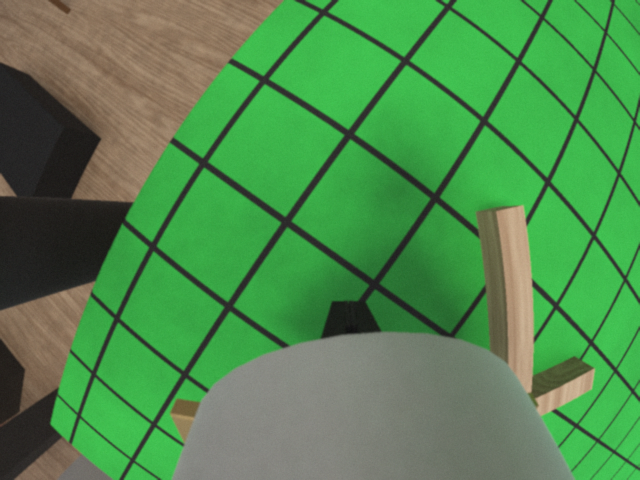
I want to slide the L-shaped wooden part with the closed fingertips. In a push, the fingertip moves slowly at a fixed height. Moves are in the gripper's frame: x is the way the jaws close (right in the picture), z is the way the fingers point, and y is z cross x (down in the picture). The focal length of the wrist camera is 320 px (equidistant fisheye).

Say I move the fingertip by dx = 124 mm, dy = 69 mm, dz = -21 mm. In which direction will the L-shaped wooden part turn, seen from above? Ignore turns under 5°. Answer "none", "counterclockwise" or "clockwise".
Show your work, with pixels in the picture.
The push goes from (348, 305) to (552, 413).
In the picture, it goes mostly right.
The center of mass is at (525, 347). Projected to the push's height, it's at (531, 351).
The push's line passes below the center of mass.
Pushing right, below the center of mass, turns it counterclockwise.
Answer: counterclockwise

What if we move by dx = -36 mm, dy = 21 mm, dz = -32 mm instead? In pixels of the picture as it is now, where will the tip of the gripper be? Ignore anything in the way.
(252, 395)
